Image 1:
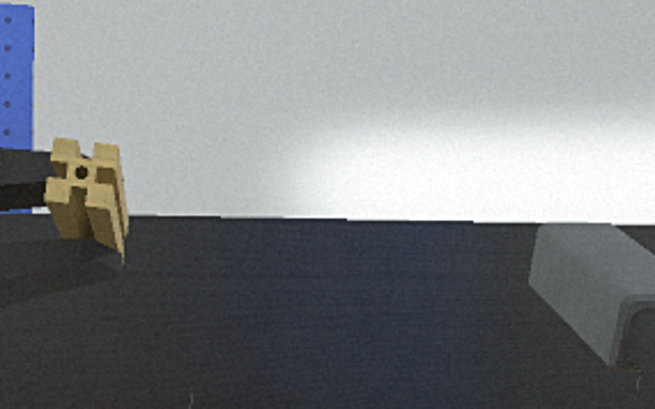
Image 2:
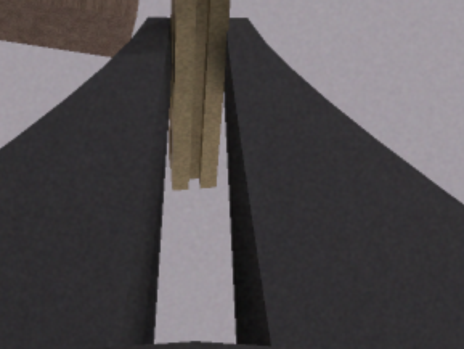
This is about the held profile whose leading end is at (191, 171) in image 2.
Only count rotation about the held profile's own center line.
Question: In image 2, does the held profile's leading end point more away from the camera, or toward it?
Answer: away
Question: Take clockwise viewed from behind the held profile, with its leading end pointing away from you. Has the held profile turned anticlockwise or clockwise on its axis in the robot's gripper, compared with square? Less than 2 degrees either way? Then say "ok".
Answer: anticlockwise
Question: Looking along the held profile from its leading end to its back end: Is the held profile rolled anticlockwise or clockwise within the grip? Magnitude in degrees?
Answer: clockwise, 7 degrees
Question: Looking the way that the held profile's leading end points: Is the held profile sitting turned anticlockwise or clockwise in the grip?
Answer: anticlockwise
